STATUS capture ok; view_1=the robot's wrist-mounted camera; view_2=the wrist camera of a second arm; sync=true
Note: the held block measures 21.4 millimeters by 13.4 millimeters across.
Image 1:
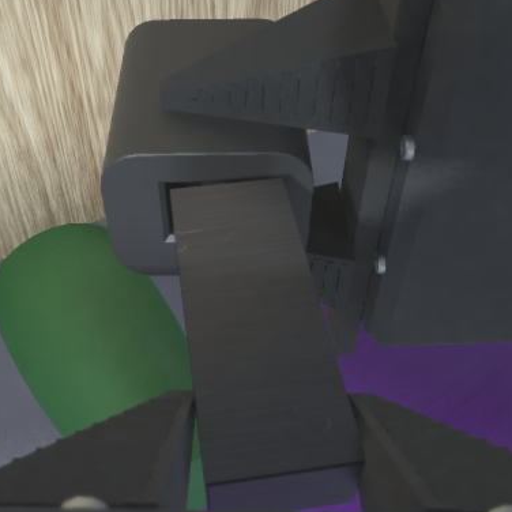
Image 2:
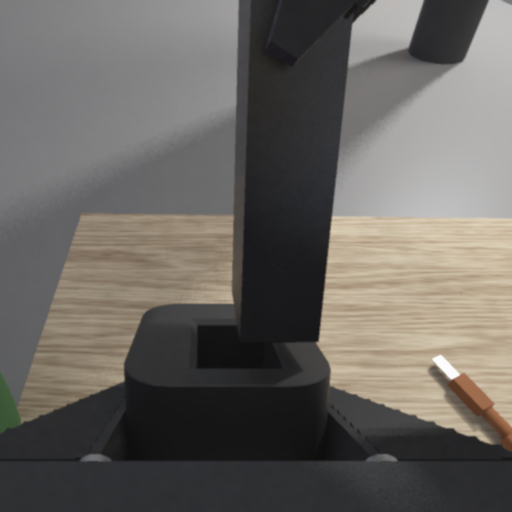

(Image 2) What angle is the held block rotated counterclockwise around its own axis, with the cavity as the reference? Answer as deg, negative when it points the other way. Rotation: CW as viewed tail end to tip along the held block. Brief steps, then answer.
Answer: Across its tip, its midline runs from (235, 315) to (305, 315)
Matched to the cavity, that would run from (235, 315) to (305, 315)
So it's rolled about 0°
=> 0
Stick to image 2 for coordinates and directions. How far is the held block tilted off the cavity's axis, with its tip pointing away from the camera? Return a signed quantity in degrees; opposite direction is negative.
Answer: 7
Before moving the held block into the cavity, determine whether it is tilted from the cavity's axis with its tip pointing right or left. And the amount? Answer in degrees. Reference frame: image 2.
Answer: Left, 1 degree
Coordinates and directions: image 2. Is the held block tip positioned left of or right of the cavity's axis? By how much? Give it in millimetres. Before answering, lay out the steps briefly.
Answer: Tip at (270, 315), cavity at (235, 340)
Gap along the axis ≈ 5.4 mm
Pushed straight in, it lands at (269, 341)
Its miss has a component of 34.1 px right
Scale that way ≈ 5.14 px/mm
Offset = 34.1 / 5.14 = 6.6 mm
=> Right, 6.6 mm
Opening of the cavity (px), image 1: (222, 212)
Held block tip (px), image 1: (226, 207)
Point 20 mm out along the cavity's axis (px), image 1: (223, 287)
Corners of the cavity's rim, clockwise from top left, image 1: (163, 186), (279, 184), (276, 237), (169, 238)
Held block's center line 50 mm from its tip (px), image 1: (275, 446)
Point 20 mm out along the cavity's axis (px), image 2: (237, 239)
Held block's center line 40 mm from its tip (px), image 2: (283, 90)
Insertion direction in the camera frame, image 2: [0.00, 0.97, 0.24]
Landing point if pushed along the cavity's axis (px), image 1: (226, 189)
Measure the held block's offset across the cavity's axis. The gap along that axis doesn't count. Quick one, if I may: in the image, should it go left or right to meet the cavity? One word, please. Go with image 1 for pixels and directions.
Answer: left
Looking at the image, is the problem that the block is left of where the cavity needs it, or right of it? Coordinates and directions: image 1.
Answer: It's right of it.
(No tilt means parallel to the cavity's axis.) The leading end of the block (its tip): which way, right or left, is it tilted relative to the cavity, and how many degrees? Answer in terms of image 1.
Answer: Left, 7°
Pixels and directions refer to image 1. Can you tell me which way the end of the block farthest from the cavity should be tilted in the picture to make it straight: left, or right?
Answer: Left
